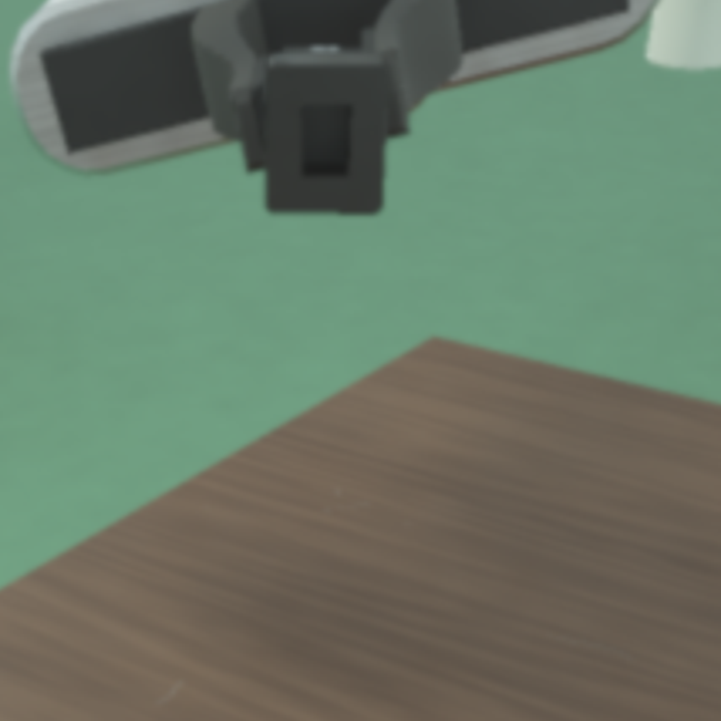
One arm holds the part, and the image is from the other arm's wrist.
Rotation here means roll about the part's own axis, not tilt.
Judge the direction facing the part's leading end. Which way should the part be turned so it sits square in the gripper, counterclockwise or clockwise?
Counterclockwise

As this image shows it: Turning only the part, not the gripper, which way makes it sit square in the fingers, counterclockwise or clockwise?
Counterclockwise
